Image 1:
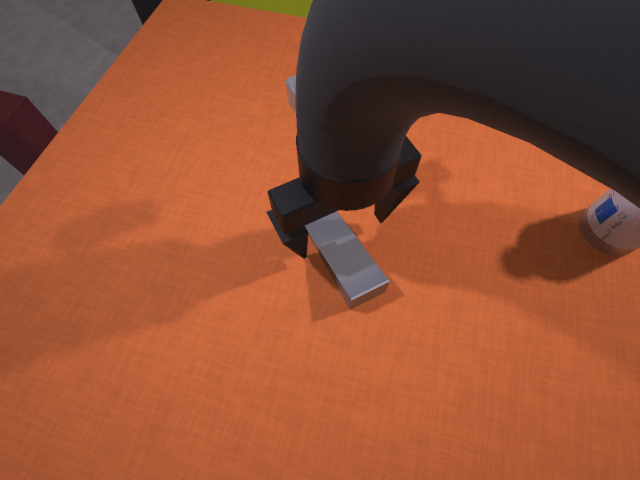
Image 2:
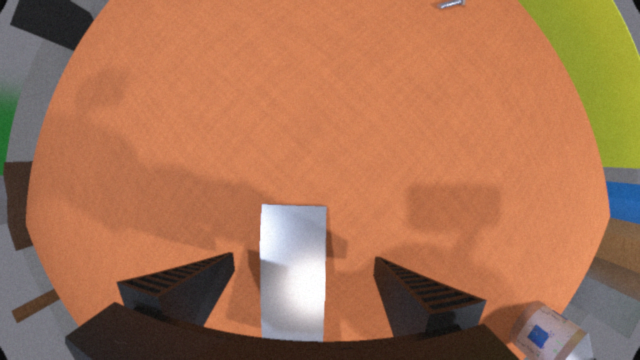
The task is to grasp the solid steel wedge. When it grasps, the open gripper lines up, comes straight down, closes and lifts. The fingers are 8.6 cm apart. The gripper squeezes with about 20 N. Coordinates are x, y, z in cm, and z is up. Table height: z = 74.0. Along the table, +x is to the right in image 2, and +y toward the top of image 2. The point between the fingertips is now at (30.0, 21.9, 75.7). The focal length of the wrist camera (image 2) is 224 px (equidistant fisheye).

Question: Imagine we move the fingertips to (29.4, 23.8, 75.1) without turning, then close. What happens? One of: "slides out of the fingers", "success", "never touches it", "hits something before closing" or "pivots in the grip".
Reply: never touches it

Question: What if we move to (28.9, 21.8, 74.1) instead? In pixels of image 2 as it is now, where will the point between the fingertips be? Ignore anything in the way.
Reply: (287, 257)

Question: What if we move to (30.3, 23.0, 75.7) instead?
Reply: (306, 250)

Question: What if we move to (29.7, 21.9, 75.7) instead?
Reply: (296, 266)
